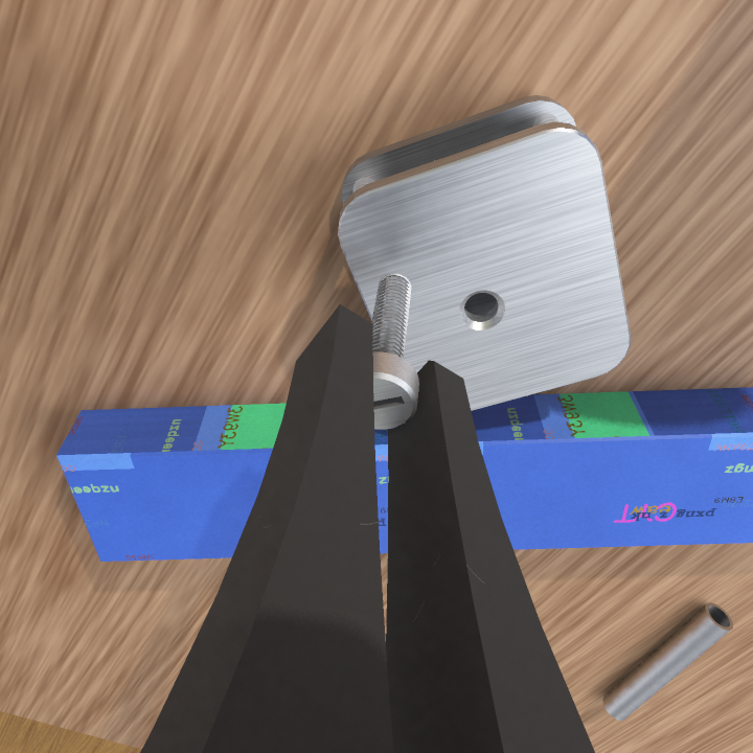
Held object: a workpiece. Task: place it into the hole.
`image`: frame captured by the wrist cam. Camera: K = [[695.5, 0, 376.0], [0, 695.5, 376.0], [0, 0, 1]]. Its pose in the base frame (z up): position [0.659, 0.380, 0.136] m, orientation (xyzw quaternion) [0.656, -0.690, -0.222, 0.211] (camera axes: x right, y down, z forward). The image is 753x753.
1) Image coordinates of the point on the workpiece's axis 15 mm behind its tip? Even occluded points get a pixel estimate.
(387, 340)

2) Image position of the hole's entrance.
(482, 310)

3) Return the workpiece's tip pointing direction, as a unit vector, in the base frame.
[0.10, -0.11, -0.99]

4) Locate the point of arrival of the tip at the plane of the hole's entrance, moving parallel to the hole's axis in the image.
(394, 269)

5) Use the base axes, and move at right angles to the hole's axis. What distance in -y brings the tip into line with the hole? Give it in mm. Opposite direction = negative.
16.3

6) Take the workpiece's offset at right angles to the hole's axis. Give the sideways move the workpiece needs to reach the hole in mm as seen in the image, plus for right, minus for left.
+14.9 mm

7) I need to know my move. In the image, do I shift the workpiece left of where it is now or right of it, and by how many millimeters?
Right of it, 14.9 mm

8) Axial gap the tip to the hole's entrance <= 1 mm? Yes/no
No

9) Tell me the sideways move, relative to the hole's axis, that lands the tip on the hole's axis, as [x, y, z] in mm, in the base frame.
[-9.6, -16.3, 0.0]

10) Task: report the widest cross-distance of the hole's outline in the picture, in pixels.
35

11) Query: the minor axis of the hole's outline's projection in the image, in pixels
29

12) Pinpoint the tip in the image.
(395, 286)

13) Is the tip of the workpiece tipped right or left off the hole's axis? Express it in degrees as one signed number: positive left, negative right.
-7

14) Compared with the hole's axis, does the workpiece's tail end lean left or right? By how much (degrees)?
7° left

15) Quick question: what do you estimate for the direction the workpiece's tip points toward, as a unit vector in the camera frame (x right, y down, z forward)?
[0.11, -0.67, 0.74]

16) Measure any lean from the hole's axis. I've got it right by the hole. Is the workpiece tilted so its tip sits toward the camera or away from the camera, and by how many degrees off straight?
Tip toward the camera, 5°

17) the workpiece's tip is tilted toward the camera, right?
yes

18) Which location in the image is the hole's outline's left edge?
(465, 313)

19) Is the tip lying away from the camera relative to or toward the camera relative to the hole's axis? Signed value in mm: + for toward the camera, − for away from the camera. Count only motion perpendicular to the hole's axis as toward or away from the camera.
11.7

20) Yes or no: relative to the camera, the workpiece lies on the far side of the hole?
No
